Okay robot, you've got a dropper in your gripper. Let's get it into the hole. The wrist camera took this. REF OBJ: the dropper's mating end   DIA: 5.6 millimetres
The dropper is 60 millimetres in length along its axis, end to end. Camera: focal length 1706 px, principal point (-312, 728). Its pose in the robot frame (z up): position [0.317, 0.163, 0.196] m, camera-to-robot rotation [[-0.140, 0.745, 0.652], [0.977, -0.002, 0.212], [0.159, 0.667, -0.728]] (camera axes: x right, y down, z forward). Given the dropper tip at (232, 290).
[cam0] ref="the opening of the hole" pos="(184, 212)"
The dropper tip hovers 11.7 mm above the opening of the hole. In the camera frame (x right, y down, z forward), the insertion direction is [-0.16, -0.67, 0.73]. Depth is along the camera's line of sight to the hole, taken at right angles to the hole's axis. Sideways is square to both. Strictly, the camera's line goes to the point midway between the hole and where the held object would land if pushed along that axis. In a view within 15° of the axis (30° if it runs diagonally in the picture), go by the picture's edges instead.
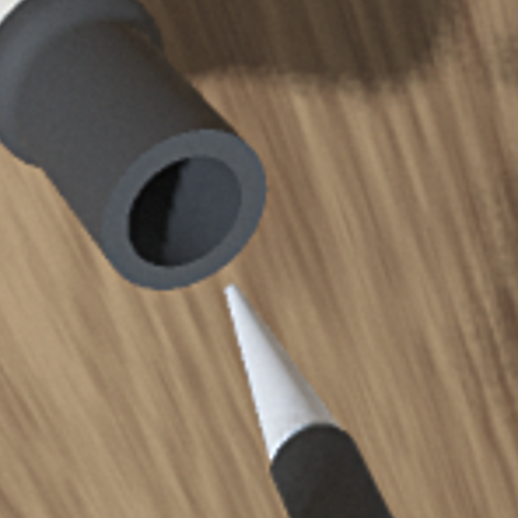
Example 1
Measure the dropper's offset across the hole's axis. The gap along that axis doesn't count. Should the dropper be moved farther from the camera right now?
No

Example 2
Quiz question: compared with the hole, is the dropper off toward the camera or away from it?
Away from it

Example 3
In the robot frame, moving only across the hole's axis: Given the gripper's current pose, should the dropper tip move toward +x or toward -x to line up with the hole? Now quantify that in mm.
-x, 1 mm

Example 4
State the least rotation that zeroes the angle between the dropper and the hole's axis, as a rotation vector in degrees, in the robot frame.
[-9, -2, 0]

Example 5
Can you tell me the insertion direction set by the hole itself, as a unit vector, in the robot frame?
[0.00, 0.00, -1.00]

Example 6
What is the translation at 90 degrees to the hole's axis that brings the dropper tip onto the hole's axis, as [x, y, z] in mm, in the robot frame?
[-1.4, -0.2, 0.0]
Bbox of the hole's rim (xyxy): [127, 156, 241, 267]
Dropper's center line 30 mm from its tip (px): (330, 496)
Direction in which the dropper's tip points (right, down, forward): [0.00, -0.68, 0.73]
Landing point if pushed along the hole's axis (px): (181, 227)
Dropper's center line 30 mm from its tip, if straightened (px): (395, 490)
